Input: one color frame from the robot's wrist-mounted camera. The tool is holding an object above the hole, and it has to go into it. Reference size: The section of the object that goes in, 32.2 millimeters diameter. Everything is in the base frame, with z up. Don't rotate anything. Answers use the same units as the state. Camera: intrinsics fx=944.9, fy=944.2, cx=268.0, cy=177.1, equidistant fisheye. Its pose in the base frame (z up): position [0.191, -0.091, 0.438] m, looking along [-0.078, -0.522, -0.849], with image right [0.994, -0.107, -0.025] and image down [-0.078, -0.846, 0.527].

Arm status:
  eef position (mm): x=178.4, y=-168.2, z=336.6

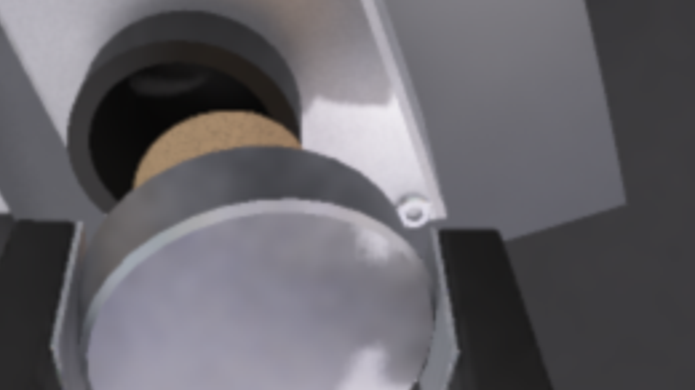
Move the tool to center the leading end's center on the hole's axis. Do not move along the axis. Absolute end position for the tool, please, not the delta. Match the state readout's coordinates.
x=170.5, y=-168.2, z=336.6
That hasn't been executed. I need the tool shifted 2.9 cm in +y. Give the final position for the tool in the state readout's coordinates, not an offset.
x=178.4, y=-139.2, z=336.6
